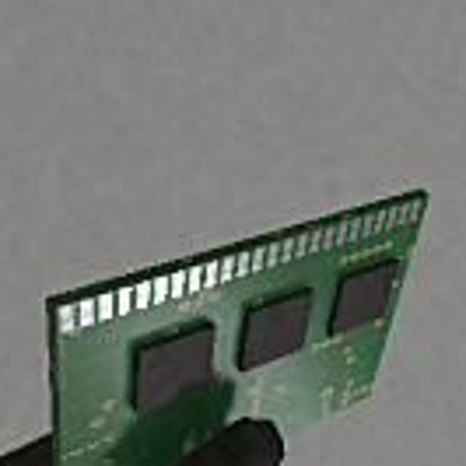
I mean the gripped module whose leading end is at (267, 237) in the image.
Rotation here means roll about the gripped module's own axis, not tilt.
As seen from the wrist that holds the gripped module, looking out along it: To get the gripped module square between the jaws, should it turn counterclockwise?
Yes
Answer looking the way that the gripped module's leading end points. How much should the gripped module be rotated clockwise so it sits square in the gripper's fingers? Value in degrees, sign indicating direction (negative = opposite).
-12.8
